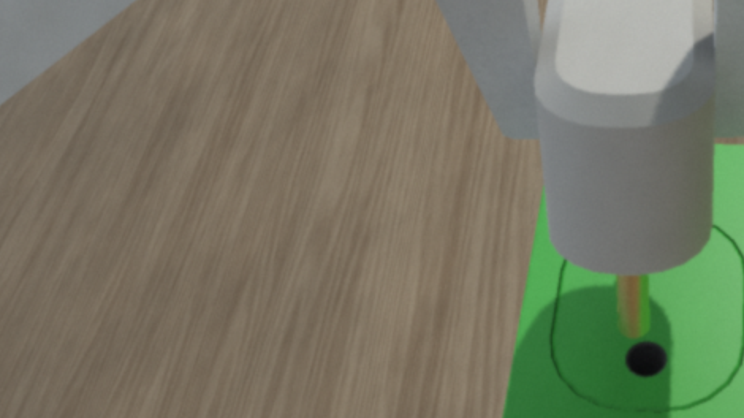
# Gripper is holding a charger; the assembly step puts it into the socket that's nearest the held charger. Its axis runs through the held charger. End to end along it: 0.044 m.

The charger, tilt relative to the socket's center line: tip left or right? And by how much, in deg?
Left, 1°
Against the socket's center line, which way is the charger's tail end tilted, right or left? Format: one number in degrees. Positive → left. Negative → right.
-1
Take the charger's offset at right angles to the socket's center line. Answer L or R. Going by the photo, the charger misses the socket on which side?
L
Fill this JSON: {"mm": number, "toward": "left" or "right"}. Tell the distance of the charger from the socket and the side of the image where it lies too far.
{"mm": 2, "toward": "left"}
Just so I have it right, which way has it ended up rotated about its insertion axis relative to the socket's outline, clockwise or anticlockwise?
Anticlockwise
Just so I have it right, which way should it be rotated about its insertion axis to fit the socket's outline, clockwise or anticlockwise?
Clockwise
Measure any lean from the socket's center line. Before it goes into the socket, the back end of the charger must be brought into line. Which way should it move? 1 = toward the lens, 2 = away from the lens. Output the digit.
1
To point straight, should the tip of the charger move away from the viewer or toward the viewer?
away
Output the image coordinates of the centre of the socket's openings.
(651, 305)
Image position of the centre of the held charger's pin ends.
(636, 281)
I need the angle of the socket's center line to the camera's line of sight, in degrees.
35°
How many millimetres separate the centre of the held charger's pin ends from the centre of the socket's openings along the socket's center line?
7 mm
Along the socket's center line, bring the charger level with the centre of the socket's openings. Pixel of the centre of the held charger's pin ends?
(638, 309)
